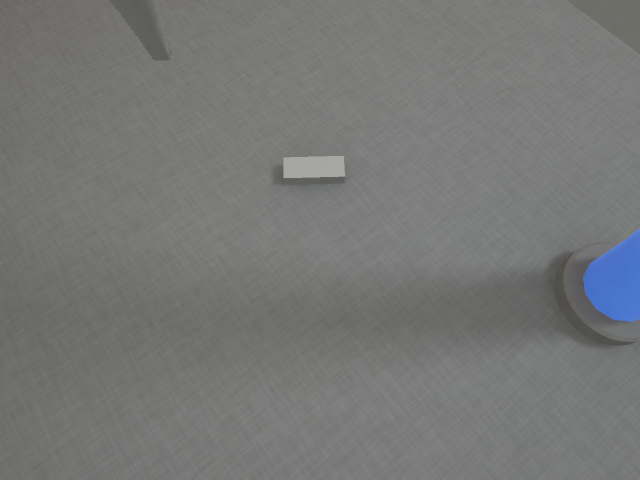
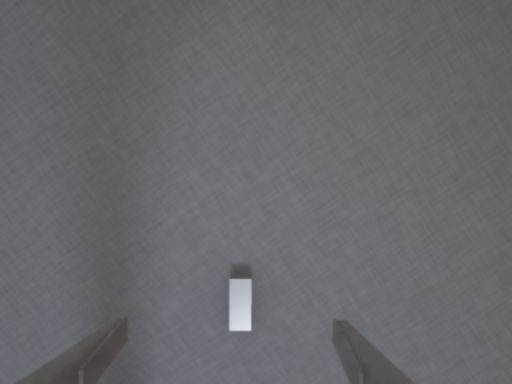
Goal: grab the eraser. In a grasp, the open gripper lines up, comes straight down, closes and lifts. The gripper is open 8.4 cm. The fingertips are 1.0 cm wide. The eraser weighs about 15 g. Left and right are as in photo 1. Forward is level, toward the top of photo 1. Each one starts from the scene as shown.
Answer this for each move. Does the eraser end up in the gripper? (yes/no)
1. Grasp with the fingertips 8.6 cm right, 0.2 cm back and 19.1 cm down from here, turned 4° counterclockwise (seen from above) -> yes
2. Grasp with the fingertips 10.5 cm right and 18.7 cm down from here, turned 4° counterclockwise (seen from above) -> yes
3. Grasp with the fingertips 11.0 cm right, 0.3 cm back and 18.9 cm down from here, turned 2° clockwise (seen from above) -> yes
